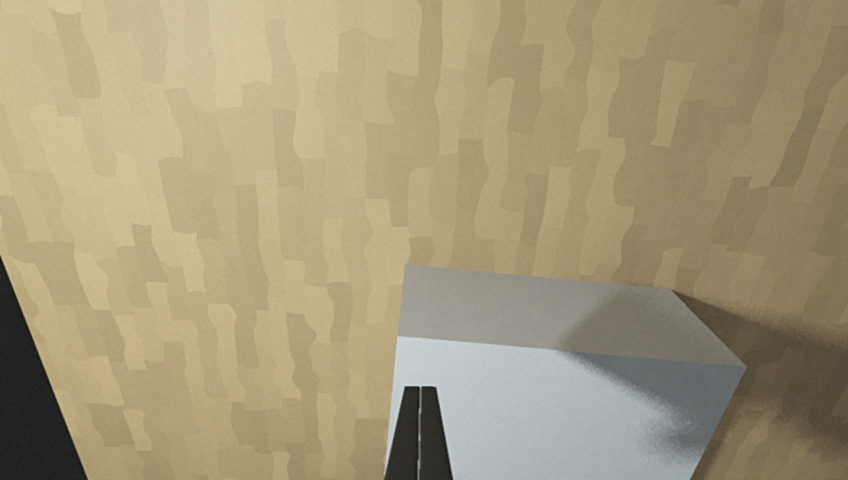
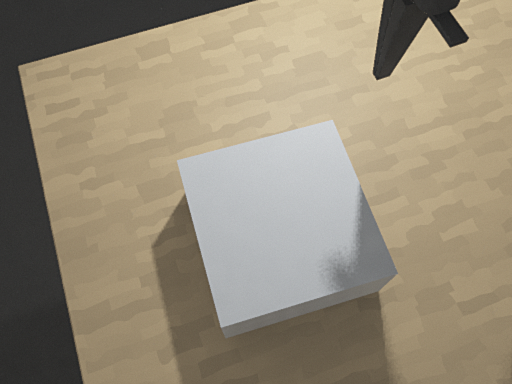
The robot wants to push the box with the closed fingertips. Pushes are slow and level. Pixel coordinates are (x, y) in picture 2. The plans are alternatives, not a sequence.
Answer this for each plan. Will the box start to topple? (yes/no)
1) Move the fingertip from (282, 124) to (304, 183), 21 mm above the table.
no
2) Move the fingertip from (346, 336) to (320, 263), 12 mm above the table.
no
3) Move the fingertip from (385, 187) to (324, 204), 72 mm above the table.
no
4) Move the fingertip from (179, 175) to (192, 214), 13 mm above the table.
no
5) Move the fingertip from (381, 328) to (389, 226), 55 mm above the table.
no
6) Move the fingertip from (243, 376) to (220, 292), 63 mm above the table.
no
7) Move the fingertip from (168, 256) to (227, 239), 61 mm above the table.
no
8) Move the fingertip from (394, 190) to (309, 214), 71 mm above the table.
no
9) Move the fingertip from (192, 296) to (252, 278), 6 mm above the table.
no
